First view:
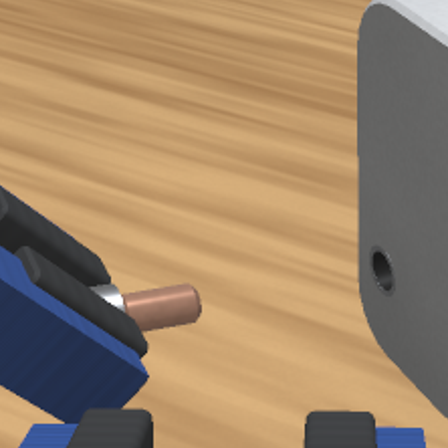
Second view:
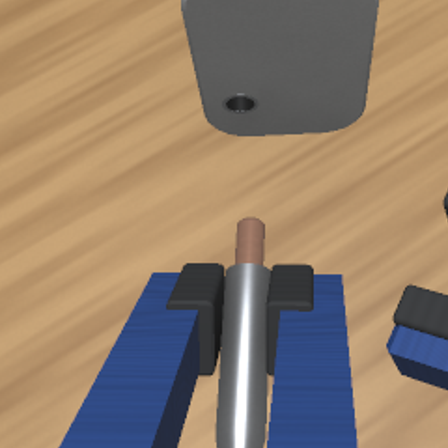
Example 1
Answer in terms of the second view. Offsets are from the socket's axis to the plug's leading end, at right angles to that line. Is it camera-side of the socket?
Yes.
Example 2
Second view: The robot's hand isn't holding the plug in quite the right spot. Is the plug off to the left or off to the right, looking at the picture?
It's off to the right.
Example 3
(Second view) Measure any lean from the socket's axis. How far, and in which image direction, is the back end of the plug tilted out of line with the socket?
4° to the left
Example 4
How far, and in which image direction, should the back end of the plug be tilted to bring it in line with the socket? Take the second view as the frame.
4° to the right
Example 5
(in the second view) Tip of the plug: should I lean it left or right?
Left.
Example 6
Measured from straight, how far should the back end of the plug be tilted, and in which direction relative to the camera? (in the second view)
5°, away from the camera
